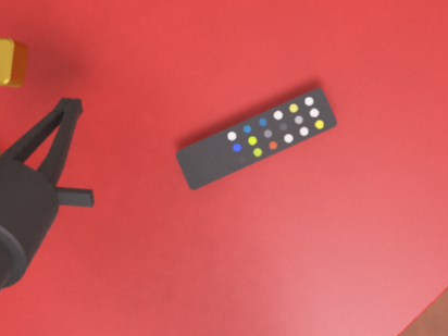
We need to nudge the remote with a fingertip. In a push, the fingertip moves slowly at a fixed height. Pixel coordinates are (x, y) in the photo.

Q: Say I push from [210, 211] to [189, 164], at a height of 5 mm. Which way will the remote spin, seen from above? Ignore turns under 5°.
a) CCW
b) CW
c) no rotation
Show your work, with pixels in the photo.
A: In the photo, it goes mostly up.
The center of mass is at [256, 138].
The push's line passes left of the center of mass.
Pushing up, left of the center of mass, turns it clockwise.
Answer: b
